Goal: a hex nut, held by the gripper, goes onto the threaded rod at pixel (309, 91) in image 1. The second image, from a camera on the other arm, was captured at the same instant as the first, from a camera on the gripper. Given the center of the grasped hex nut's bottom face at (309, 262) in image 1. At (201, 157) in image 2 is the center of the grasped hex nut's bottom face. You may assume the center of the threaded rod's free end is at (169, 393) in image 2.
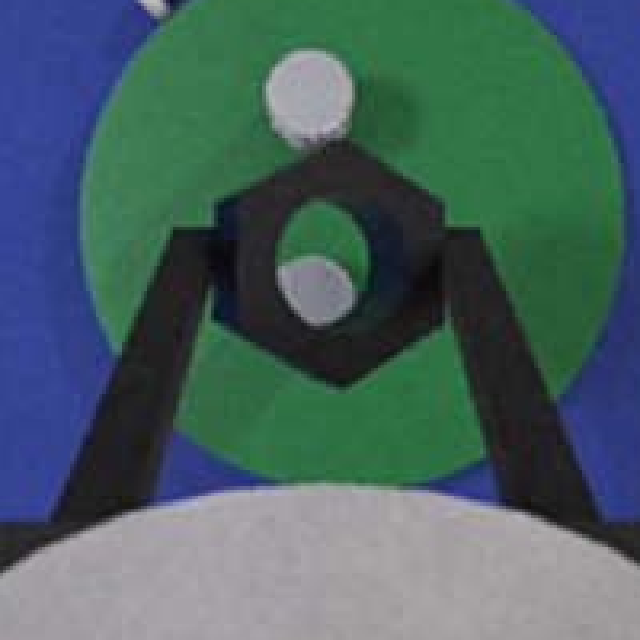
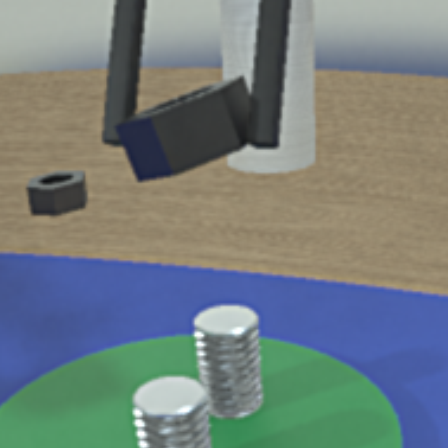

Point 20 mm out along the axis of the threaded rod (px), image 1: (307, 77)
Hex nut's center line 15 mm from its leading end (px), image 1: (334, 262)
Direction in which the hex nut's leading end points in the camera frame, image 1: [-0.32, 0.07, 0.95]
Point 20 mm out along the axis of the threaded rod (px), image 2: (162, 337)
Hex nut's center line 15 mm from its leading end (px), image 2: (184, 115)
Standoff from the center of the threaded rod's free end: 63.7 mm
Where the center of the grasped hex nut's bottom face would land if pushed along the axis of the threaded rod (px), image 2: (214, 330)
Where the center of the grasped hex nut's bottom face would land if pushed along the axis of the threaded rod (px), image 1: (313, 263)

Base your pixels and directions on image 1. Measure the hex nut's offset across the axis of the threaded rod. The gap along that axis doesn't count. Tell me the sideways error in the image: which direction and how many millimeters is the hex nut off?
Right, 1.3 mm

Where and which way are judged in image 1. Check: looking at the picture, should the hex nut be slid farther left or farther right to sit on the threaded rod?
Farther left

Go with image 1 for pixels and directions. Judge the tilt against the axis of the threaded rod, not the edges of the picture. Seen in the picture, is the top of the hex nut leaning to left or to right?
right

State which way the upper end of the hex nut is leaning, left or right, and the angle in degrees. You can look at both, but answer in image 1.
Right, 18.4 degrees

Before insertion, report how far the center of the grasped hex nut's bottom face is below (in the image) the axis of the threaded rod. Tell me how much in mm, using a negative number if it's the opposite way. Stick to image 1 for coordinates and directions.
44.9

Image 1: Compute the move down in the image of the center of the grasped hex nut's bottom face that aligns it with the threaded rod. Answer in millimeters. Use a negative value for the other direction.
-44.9

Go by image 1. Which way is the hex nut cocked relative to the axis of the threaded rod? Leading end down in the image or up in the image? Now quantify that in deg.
0.1° up
